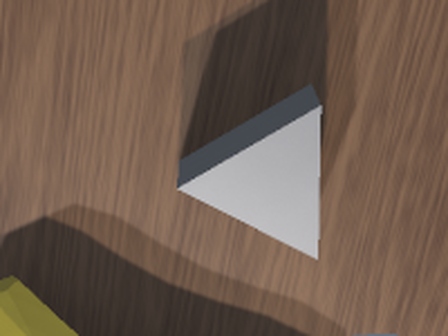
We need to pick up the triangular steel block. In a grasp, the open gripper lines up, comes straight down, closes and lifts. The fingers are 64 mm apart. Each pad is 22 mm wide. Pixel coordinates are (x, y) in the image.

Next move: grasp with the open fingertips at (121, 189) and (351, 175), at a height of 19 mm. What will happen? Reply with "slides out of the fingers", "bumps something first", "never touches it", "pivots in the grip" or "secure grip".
secure grip
